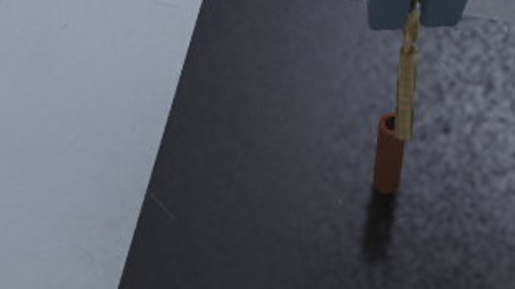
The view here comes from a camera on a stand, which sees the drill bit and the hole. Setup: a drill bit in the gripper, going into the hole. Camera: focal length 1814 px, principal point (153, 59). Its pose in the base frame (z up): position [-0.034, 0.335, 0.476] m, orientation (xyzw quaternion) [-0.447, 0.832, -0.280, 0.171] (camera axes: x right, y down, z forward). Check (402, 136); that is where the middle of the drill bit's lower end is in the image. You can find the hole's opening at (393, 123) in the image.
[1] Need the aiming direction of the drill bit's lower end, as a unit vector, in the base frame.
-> [-0.24, 0.16, -0.96]
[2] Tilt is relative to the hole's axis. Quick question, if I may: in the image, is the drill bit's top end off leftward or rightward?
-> It is off 3° leftward.
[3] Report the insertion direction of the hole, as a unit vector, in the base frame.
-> [0.00, 0.00, -1.00]
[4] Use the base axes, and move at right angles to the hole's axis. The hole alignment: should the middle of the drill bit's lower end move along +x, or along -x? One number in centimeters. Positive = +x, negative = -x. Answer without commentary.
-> 1.0
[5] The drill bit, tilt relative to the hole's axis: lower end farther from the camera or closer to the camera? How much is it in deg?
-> 16° closer
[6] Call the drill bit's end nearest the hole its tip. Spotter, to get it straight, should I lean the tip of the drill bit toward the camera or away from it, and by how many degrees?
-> Away from the camera, 16°
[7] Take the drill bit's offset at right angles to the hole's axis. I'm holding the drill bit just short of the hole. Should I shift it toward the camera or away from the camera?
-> I should shift it away from the camera.
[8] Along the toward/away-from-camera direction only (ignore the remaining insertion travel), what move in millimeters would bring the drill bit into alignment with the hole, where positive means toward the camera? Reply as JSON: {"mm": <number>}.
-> {"mm": -12}
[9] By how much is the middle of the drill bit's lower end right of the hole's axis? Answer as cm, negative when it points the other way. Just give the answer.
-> 0.3
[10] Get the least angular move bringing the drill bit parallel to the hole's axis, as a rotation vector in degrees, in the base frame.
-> [-9, -14, 0]
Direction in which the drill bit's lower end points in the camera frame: [0.03, 0.82, 0.58]
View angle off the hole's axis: 37°
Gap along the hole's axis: 1.1 cm
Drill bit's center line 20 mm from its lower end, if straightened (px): (409, 86)
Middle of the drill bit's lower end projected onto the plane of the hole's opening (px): (399, 162)
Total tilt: 17°
